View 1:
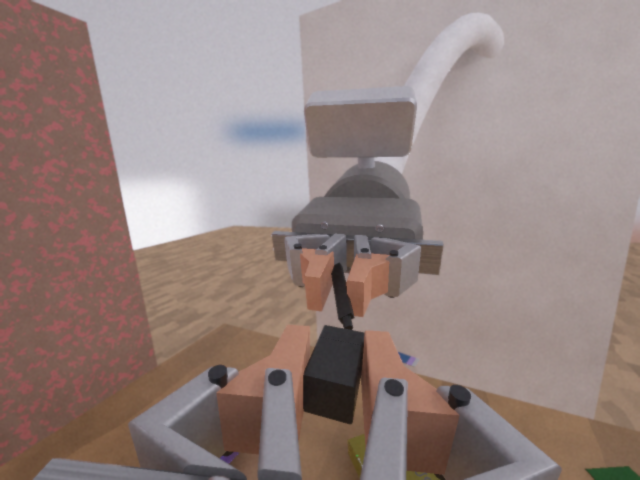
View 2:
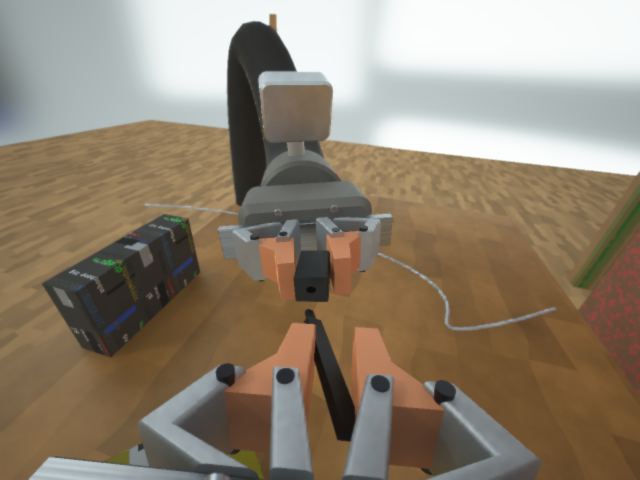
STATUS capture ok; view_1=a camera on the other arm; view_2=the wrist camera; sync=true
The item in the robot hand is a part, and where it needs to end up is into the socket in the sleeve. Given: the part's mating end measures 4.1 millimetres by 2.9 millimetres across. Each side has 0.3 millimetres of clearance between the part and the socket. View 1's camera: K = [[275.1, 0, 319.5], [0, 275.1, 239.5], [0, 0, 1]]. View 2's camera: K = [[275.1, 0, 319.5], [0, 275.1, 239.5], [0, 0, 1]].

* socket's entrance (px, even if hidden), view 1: (343, 344)
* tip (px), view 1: (348, 328)
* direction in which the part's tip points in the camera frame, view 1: [0.04, 0.40, -0.92]
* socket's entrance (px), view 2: (311, 289)
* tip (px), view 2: (309, 312)
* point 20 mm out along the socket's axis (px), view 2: (305, 321)
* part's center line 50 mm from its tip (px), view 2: (349, 431)
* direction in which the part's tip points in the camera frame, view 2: [-0.24, -0.35, 0.90]
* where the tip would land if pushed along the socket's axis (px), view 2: (312, 293)
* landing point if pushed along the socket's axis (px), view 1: (342, 349)
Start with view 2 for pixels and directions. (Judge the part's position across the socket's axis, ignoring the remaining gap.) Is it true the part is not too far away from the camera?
No
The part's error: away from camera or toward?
Away from the camera.
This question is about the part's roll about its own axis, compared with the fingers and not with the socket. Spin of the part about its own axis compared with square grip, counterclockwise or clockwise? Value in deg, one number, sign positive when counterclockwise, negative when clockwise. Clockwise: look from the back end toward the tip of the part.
-27
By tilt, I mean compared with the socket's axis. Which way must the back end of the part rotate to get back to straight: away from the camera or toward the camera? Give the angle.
Away from the camera, 8°
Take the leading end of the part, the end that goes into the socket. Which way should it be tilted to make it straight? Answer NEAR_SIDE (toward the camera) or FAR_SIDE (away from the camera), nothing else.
NEAR_SIDE
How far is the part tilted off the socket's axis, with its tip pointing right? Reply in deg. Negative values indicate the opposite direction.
-17
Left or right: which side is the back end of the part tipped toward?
Right
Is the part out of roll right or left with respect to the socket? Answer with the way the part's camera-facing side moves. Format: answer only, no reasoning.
right
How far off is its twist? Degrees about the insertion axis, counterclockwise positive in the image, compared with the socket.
-31
